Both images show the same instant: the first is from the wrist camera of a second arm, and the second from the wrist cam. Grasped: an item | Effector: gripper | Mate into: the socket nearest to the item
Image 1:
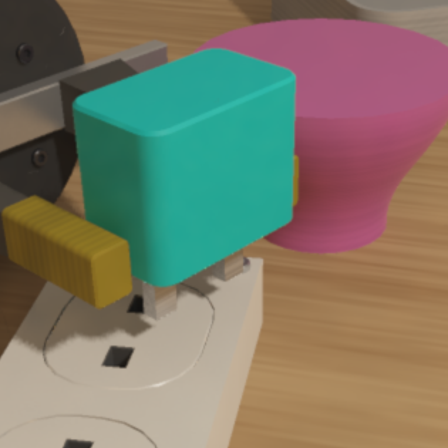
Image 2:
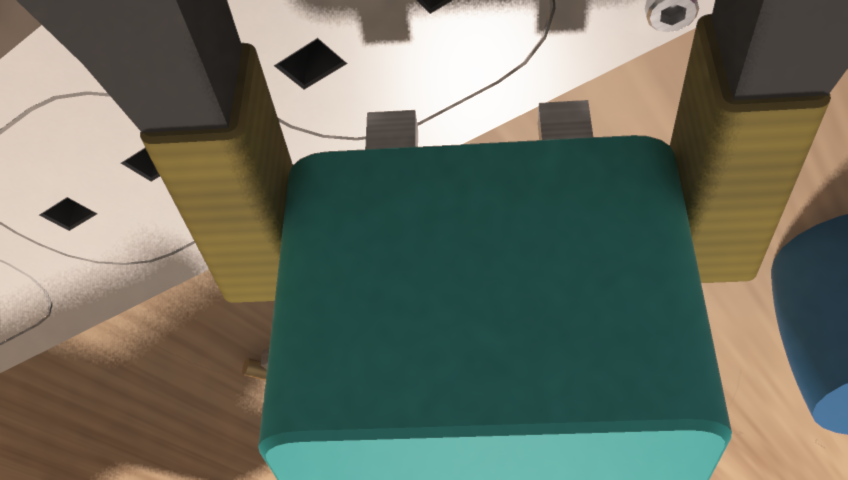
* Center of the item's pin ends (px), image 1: [195, 294]
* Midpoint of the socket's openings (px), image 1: [130, 329]
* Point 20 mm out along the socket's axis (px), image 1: [123, 254]
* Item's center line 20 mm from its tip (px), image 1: [192, 216]
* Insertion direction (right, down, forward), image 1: [0.01, 0.78, 0.62]
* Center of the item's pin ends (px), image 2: [477, 114]
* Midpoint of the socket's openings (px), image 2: [372, 26]
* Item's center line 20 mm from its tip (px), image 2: [482, 240]
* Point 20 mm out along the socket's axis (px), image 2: [367, 145]
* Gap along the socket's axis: 8 mm
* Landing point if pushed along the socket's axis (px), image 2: [475, 71]
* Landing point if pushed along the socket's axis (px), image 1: [196, 321]
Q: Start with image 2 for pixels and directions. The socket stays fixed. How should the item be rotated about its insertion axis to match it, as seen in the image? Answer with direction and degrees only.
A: counterclockwise 33 degrees
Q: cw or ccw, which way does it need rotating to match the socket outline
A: ccw
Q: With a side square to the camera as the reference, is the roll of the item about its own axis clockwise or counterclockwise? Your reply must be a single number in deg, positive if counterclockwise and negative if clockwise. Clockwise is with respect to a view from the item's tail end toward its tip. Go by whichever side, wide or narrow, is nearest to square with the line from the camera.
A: 0
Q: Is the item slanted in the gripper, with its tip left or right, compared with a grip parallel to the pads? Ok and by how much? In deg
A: 0 deg
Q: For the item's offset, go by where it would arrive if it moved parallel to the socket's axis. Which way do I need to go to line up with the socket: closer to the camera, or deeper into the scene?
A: Closer to the camera.
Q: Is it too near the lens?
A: No
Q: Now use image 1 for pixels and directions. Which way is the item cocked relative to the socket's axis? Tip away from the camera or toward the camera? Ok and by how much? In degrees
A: 0 deg
